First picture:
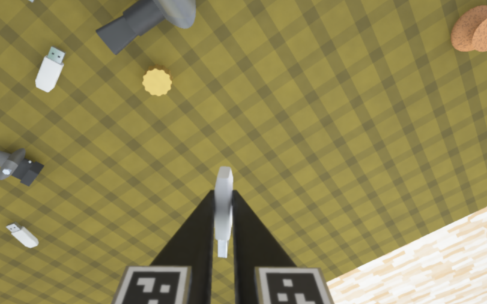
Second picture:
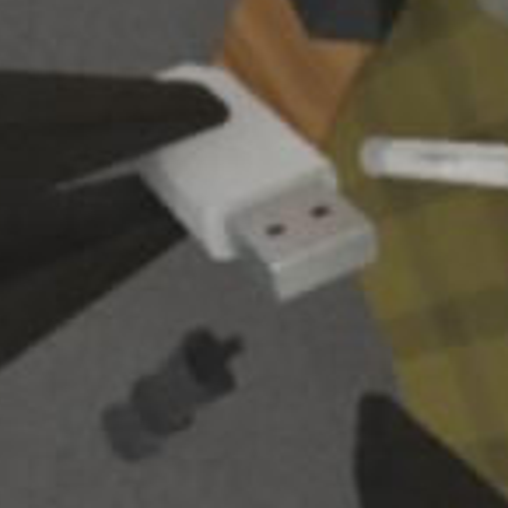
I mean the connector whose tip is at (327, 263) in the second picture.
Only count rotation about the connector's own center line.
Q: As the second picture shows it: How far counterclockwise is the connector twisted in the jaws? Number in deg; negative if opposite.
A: 7

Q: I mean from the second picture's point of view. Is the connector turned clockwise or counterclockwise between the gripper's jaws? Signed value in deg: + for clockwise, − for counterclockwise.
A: -7
